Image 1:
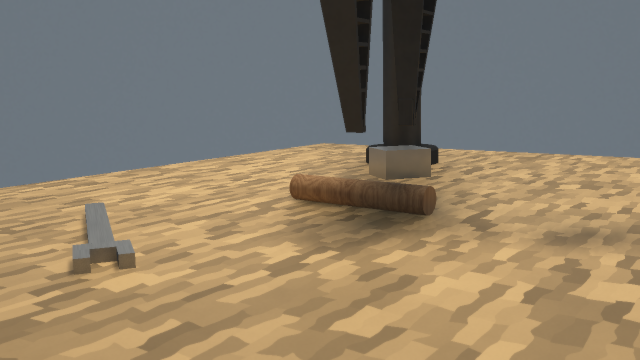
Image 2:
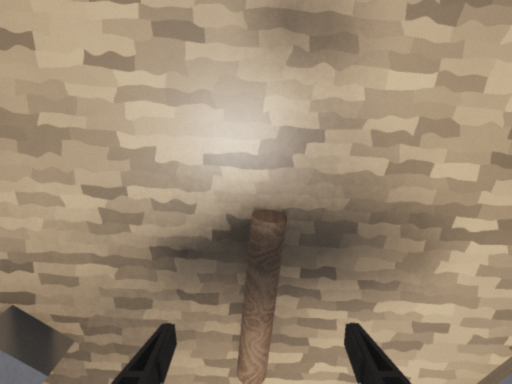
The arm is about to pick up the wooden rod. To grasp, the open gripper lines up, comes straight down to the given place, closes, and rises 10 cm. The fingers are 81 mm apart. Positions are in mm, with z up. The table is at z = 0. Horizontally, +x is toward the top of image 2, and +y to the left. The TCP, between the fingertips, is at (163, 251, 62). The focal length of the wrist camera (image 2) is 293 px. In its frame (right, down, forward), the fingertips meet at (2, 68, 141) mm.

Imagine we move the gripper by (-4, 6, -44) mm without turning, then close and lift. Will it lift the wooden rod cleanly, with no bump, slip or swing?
No

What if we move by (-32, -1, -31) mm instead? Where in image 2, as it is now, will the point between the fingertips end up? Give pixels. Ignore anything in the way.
(261, 336)

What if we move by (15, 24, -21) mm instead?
(215, 279)
